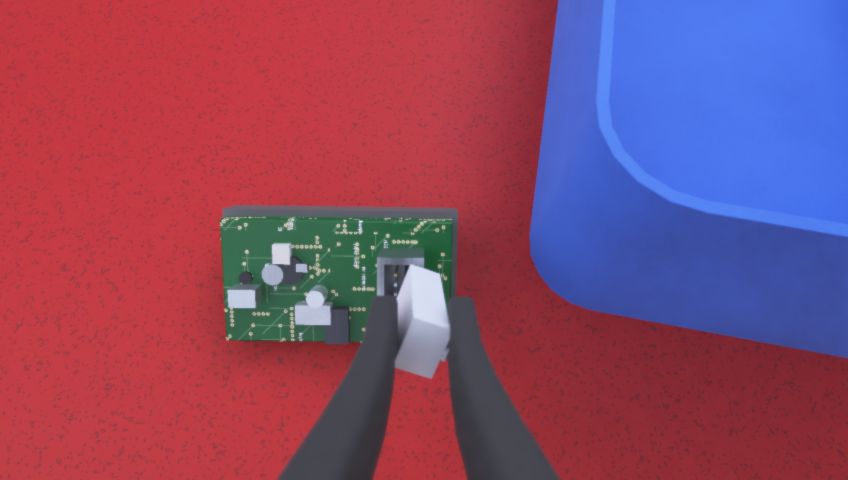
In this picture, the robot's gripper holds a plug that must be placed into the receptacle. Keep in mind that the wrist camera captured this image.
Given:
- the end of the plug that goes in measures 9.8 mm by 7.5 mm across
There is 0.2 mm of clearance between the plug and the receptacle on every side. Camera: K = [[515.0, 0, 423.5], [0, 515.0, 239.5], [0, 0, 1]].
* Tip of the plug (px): (418, 286)
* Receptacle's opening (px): (400, 285)
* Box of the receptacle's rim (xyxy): [383, 264, 416, 305]
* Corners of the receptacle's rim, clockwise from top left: (383, 264), (416, 265), (416, 305), (383, 305)
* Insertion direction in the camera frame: [0.00, -0.17, 0.98]
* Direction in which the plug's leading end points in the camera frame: [-0.04, -0.32, 0.95]
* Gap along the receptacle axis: 1.0 mm
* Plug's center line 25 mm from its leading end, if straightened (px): (416, 319)
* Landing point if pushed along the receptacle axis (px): (418, 285)
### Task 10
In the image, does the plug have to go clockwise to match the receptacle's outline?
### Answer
No.
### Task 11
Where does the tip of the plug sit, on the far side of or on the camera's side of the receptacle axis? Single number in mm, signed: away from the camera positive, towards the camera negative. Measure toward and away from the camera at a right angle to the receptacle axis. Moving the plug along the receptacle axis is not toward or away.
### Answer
-0.5
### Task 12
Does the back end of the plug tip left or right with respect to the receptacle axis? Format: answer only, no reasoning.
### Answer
Right
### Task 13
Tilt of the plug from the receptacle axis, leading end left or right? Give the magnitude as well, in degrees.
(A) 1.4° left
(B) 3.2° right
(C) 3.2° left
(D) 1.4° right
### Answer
C
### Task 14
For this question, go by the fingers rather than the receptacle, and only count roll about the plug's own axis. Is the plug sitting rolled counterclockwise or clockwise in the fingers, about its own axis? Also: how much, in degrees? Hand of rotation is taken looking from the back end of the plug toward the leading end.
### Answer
Clockwise, 20.2°
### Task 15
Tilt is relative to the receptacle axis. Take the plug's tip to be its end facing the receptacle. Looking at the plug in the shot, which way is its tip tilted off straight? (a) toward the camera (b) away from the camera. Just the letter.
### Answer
a
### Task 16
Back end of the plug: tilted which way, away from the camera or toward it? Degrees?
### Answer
Away from the camera, 8.5°
